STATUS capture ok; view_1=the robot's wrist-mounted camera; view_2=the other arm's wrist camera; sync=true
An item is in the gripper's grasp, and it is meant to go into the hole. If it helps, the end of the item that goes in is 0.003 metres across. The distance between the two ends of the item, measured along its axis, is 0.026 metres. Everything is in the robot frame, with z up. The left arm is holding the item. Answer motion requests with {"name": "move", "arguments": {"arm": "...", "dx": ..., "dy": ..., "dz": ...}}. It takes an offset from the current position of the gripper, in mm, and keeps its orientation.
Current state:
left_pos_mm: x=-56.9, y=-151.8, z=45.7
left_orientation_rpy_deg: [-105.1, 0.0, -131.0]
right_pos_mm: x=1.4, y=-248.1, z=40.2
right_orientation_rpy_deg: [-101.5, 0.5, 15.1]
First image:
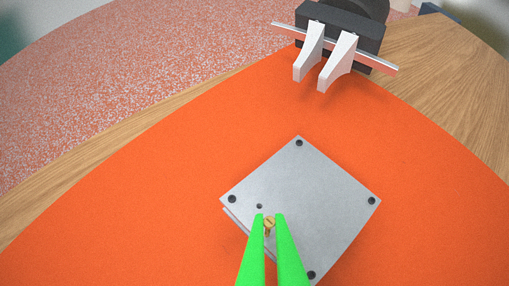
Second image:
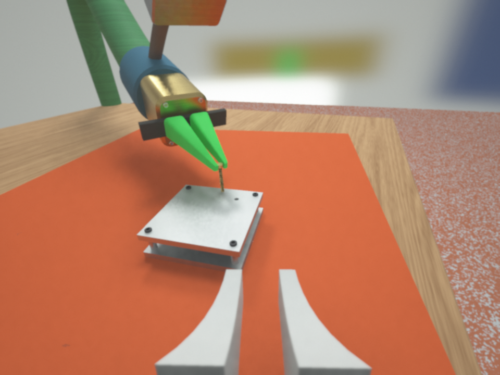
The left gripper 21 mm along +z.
{"name": "move", "arguments": {"arm": "left", "dx": 0.0, "dy": 0.0, "dz": 21.0}}
